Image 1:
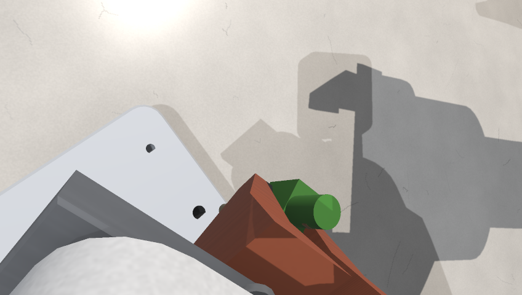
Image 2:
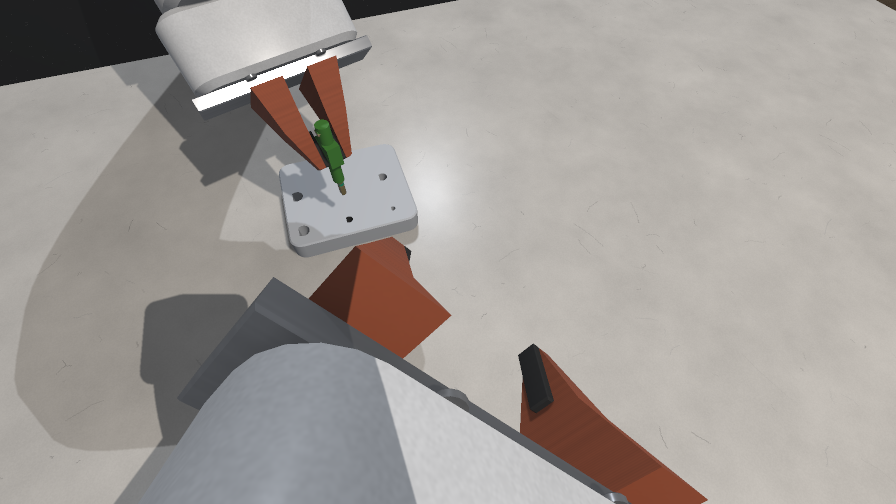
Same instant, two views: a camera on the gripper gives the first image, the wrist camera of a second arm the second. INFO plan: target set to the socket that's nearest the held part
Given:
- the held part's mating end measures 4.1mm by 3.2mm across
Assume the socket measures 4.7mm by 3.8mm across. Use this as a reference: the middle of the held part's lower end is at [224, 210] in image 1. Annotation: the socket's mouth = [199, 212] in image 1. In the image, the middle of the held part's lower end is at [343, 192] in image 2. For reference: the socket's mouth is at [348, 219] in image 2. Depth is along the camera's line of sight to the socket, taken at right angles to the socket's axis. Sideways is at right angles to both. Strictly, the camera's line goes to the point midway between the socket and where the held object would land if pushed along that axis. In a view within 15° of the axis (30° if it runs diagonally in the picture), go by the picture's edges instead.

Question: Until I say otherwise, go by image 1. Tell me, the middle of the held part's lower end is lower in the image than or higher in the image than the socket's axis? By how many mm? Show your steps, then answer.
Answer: Tip at [224, 210], socket at [199, 212]
Gap along the axis ≈ 24.7 mm
Pushed straight in, it lands at [195, 210]
Its miss has a component of 2.4 px toward the top of the picture
Scale that way ≈ 2.82 px/mm
Offset = 2.4 / 2.82 = 0.9 mm
Answer: higher, 0.9 mm
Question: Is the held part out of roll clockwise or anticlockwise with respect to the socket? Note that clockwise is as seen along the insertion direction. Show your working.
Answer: Across its tip, its midline runs from [221, 216] to [228, 204]
Matched to the socket, that would run from [219, 214] to [229, 206]
So it's rolled about 18° anticlockwise
Answer: anticlockwise
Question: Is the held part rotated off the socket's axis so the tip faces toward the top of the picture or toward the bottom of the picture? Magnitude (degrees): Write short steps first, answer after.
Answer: Tip at [224, 210]
30 mm back along its center line: [276, 211]
If it were straight, that would be at [276, 211]
The difference has a component of 0.0 px toward the top of the picture
At about 4.2 px/mm, that's 0.0 / 4.2 = 0.0 mm
Its tail end leans asin(0.0 / 30) = 0° that way
Answer: 0°
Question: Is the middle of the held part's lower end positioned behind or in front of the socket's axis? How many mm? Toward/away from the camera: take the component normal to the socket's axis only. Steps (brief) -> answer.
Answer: Image 1: tip at [224, 210], socket at [199, 212]
Image 2: tip at [343, 192], socket at [348, 219]
Let g be the gap along the axis, d the offset away from image 1's camera, and s the offset downward in image 1
s ≈ -0.8 mm
In image 1 it looks 7.7 mm out along the axis: 0.36 g + 0.93 d + 0.01 s = 7.7
In image 2 it looks 15.6 mm out along the axis: 0.62 g - 0.57 d + 0.54 s = 15.6
Solving: g = 24.7 mm, d = -1.3 mm
Answer: in front, 1.3 mm
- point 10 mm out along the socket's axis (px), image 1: [209, 212]
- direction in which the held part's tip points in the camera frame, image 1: [-0.49, 0.13, 0.86]
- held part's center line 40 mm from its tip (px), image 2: [326, 139]
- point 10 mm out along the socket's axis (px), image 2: [345, 209]
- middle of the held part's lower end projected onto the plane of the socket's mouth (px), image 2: [351, 218]
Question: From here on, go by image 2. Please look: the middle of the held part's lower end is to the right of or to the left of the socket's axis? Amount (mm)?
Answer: right, 1.5 mm
